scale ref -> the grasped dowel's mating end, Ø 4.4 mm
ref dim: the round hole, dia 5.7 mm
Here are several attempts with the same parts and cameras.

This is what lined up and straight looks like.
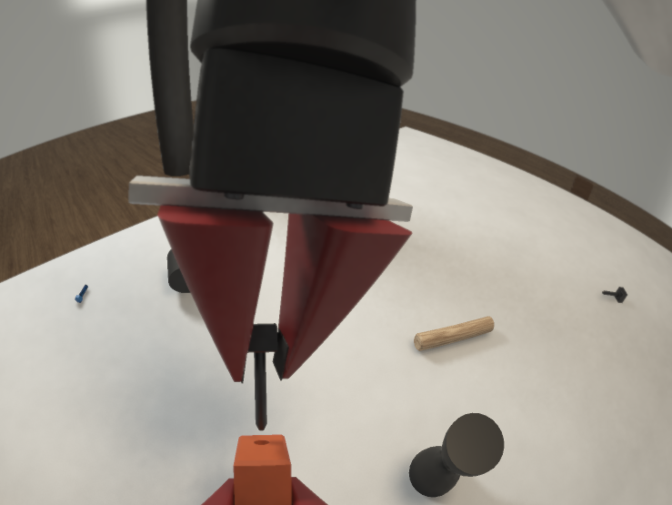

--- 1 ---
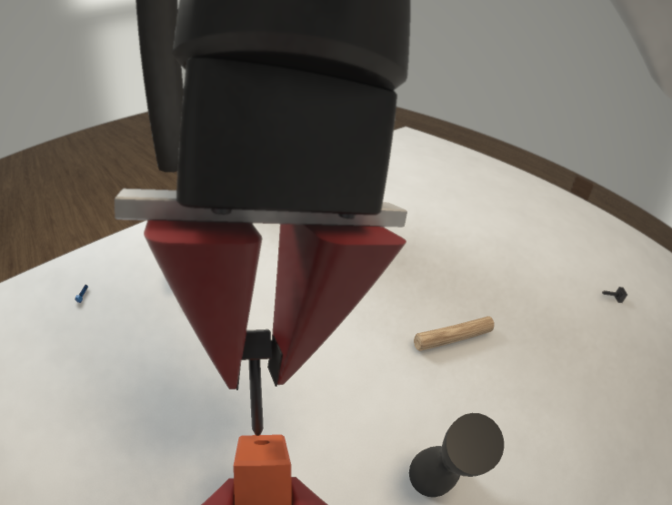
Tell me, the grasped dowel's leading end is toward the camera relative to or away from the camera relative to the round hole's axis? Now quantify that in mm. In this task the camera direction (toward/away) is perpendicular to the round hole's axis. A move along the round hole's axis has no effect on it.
1.2 mm away

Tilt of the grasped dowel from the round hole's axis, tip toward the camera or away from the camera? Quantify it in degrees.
2° away

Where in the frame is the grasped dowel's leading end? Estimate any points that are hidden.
(257, 434)

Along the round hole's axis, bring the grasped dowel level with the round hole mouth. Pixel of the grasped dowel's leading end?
(258, 441)
